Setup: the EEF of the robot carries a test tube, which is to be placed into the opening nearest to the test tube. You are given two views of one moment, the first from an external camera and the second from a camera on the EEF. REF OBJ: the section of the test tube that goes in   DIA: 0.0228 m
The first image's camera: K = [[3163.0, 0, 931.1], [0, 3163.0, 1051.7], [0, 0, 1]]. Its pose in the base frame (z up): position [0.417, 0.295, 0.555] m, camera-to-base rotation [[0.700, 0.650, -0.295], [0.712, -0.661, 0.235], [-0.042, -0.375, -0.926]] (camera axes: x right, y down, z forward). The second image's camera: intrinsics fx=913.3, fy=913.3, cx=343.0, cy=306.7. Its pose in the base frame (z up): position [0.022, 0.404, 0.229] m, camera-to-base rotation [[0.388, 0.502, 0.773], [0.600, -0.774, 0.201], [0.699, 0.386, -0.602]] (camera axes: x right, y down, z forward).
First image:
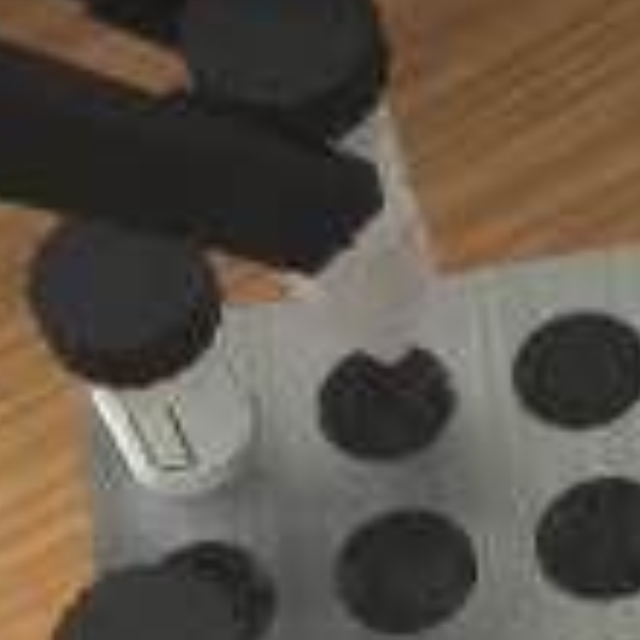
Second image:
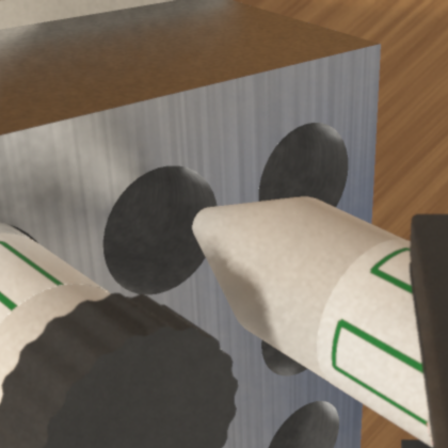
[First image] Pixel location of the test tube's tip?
(389, 348)

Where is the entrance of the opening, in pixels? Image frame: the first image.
(386, 401)

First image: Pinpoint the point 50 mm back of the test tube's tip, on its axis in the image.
(323, 156)

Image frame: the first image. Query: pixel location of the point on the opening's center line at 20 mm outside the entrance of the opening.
(361, 332)

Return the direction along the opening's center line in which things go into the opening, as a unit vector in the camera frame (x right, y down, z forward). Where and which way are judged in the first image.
[0.04, 0.37, 0.93]

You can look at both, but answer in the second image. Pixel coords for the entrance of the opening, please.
(163, 231)

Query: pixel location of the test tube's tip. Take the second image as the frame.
(206, 223)

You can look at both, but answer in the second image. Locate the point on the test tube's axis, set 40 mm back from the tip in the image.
(379, 317)

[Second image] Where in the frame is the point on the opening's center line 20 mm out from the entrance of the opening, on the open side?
(235, 273)

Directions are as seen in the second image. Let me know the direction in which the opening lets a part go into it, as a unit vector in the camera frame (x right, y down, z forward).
[-0.70, -0.39, 0.60]

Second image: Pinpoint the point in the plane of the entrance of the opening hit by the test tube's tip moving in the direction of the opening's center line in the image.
(175, 206)

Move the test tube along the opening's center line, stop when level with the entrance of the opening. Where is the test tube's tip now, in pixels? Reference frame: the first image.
(400, 379)
